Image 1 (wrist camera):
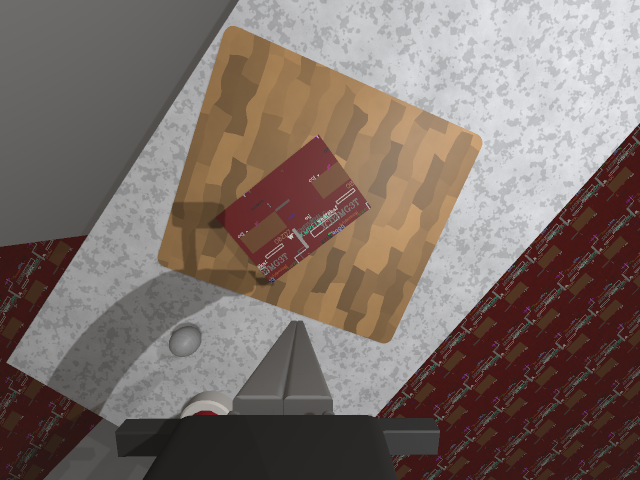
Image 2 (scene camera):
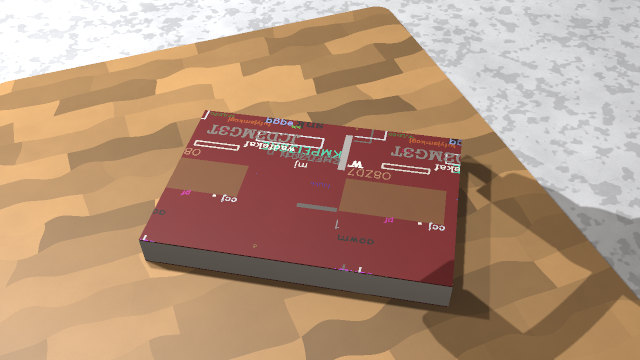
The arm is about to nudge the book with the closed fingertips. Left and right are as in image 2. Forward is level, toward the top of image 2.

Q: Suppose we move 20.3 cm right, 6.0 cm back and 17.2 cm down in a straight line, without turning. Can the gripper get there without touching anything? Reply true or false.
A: false
